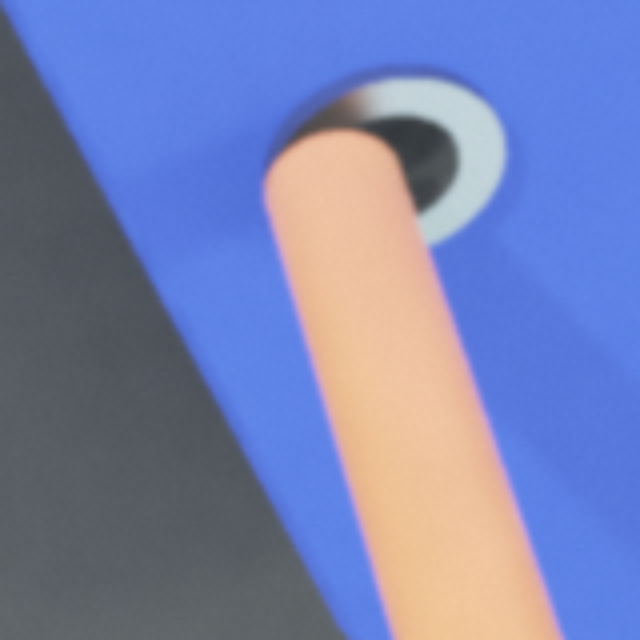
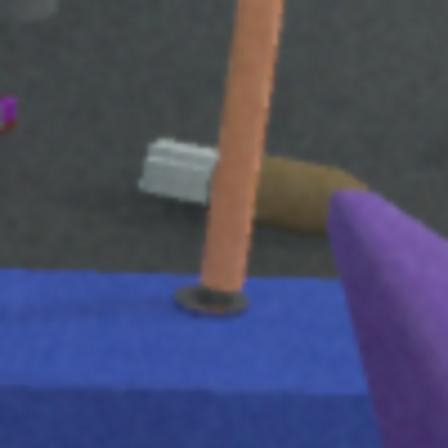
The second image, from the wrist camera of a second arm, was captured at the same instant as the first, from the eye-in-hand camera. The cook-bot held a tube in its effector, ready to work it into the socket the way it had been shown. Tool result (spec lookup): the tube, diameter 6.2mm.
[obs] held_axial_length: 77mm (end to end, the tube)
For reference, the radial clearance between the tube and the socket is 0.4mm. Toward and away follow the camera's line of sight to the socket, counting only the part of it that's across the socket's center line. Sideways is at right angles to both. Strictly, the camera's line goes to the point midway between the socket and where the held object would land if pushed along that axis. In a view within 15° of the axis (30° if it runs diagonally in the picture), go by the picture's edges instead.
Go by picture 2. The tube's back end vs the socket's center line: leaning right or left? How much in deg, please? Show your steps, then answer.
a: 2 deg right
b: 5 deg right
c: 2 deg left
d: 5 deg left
Leading end at (221, 282)
30 mm back along its center line: (248, 83)
If it were straight, that would be at (241, 84)
The difference has a component of 7.6 px right
At about 7.16 px/mm, that's 7.6 / 7.16 = 1.1 mm
Its back end leans asin(1.1 / 30) = 2° that way, so its leading end points left
So: a
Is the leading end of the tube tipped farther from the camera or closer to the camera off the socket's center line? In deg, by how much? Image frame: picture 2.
2 deg closer
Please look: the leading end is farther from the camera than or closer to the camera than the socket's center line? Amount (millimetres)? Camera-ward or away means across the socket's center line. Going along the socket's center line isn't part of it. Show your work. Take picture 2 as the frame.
Picture 2: leading end at (221, 282), socket at (210, 297)
Picture 1: leading end at (332, 185), socket at (387, 171)
Let g be the gap along the axis, d the offset away from picture 2's camera, and s the offset to the right in picture 2
s ≈ 1.3 mm
In picture 2 it looks 2.3 mm out along the axis: 0.93 g + 0.38 d = 2.3
In picture 1 it looks -2.5 mm across the axis (right is positive): -0.99 d + 0.15 s = -2.5
Solving: g = 1.4 mm, d = 2.7 mm
So: 2.7 mm farther
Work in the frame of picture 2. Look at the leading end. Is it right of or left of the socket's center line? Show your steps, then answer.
Leading end at (221, 282), socket at (210, 297)
Gap along the axis ≈ 1.4 mm
Pushed straight in, it lands at (220, 291)
Its miss has a component of 8.8 px right
Scale that way ≈ 6.91 px/mm
Offset = 8.8 / 6.91 = 1.3 mm
So: Right
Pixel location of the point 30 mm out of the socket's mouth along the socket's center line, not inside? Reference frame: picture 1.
(563, 619)
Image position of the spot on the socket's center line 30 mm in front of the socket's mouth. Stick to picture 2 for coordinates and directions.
(230, 97)
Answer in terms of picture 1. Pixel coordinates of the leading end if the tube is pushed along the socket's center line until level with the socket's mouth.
(325, 166)
